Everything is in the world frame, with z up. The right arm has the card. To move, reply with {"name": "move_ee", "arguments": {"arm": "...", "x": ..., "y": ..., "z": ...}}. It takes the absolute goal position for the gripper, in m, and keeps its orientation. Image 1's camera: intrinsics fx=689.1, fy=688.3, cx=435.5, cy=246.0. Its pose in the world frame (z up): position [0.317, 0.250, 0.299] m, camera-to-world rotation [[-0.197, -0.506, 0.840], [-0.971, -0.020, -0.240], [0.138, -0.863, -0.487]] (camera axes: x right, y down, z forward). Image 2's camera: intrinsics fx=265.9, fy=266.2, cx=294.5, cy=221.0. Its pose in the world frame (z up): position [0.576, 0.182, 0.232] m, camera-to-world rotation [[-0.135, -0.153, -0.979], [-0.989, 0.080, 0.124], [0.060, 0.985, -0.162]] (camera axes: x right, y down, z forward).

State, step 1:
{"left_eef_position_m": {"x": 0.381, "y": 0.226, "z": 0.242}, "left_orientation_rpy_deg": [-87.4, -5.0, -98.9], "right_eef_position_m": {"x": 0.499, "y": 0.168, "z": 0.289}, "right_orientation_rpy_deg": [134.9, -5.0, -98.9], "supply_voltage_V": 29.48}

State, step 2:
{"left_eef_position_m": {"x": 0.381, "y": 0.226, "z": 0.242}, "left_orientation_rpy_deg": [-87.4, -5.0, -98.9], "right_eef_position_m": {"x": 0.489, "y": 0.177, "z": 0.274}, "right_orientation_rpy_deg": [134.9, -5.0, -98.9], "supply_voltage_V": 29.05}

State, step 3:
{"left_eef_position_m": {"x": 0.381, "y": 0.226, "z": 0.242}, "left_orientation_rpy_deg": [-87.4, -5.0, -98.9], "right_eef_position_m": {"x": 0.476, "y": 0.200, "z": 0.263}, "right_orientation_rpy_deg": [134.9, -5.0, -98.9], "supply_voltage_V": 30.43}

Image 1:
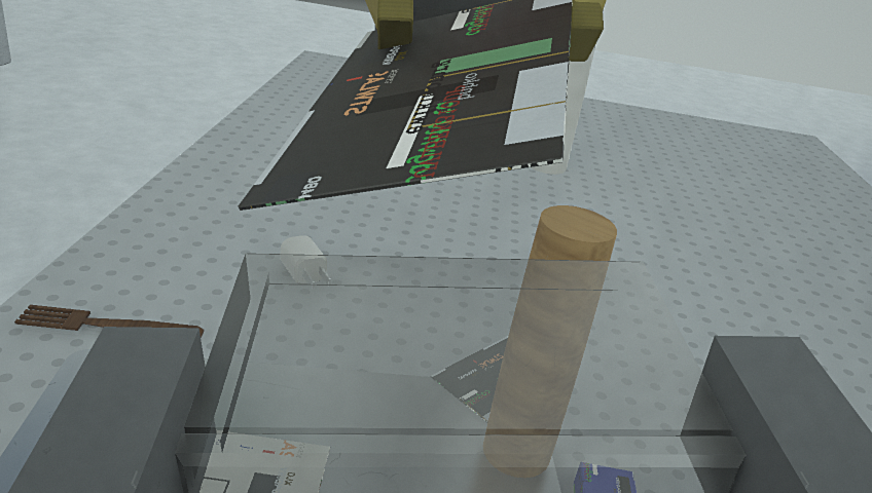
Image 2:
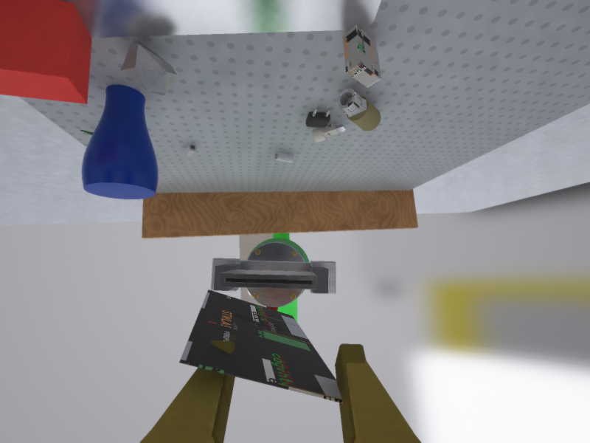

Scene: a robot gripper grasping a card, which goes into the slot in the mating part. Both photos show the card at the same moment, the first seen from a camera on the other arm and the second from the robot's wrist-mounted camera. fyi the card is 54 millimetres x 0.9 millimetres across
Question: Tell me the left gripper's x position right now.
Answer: 0.381

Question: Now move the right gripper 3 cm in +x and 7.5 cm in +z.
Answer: {"name": "move_ee", "arguments": {"arm": "right", "x": 0.506, "y": 0.200, "z": 0.338}}

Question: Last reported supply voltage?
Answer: 30.43 V

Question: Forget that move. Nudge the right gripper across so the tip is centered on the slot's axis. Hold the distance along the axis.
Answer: {"name": "move_ee", "arguments": {"arm": "right", "x": 0.475, "y": 0.189, "z": 0.251}}
